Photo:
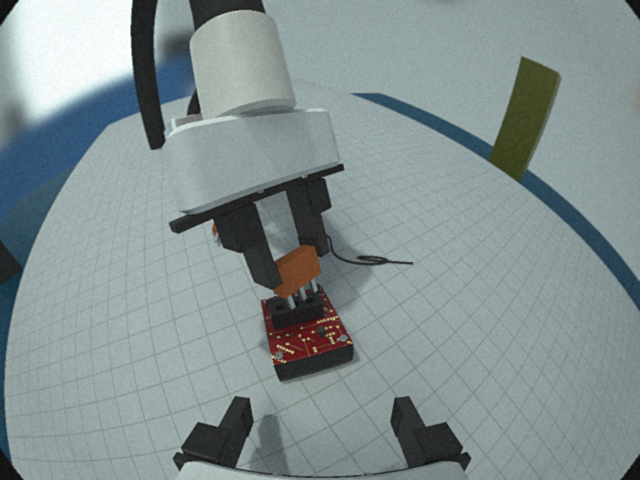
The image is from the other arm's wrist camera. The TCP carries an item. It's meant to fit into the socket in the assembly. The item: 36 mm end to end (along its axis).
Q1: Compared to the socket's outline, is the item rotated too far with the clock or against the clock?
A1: against
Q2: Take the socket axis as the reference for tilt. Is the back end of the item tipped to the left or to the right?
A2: left
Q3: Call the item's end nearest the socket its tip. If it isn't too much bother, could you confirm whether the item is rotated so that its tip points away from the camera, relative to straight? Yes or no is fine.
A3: No
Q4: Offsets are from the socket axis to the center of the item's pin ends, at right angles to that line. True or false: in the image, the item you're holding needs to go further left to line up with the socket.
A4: True
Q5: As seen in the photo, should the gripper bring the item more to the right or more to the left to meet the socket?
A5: It should bring it more to the left.
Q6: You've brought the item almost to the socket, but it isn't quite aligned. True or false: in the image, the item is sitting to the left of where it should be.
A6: False
